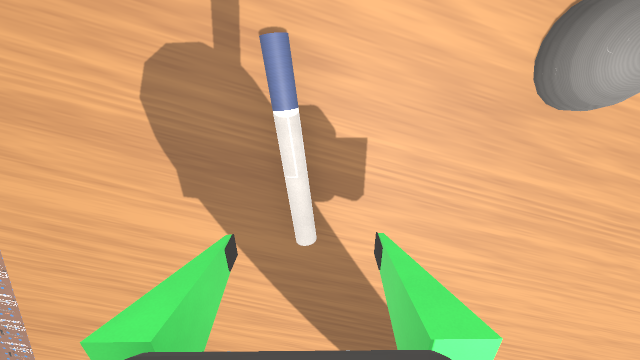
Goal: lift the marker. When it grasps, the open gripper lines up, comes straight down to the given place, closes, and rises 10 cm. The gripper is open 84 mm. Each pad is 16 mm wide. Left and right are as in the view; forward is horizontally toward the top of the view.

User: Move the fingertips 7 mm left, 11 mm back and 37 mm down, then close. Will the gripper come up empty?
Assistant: No
